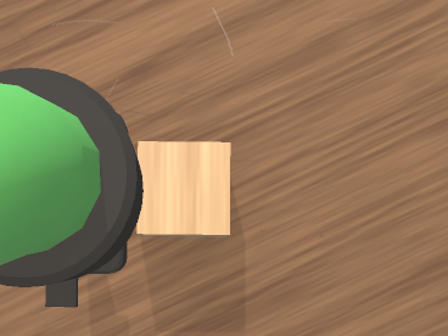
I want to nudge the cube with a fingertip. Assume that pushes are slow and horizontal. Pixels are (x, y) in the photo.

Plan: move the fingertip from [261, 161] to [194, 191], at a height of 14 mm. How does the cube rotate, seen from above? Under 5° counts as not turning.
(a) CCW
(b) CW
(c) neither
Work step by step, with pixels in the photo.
In the photo, it goes mostly left.
The center of mass is at [183, 191].
The push's line passes through the center of mass.
Pushing left, through the center of mass, slides it with almost no turn.
Answer: c
